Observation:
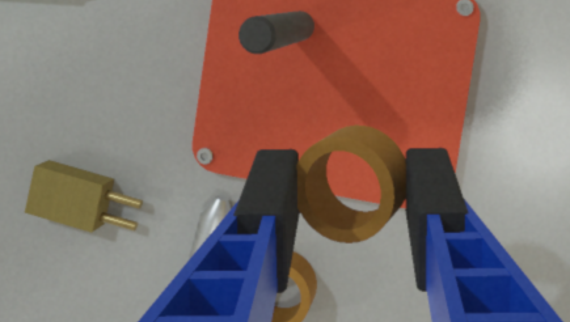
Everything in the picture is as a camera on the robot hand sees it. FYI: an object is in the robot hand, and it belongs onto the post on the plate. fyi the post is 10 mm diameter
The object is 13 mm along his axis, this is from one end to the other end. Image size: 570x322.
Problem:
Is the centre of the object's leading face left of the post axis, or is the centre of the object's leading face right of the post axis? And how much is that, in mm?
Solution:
right, 29.1 mm

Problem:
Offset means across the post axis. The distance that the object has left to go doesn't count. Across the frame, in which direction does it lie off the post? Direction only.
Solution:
right

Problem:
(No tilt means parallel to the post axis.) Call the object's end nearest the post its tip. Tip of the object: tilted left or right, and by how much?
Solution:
Right by 12°

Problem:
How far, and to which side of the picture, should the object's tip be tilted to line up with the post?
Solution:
12° to the left

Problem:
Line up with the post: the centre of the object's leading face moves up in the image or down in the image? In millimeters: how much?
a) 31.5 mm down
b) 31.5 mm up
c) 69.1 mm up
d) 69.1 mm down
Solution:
b

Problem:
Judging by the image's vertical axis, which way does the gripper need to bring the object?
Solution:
Up

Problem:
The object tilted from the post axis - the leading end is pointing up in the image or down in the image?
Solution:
up
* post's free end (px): (256, 35)
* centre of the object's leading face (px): (361, 174)
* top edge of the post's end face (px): (256, 19)
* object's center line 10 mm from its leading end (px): (346, 186)
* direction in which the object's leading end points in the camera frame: [0.33, -0.08, 0.94]
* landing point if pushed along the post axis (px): (368, 160)
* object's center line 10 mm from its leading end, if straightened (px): (355, 185)
